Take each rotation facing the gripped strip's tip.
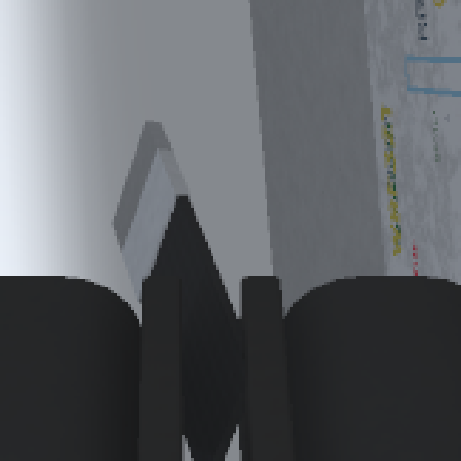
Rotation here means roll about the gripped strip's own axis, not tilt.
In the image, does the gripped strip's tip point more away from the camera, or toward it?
away

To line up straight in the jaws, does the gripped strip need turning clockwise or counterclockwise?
clockwise

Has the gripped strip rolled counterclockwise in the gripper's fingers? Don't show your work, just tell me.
yes
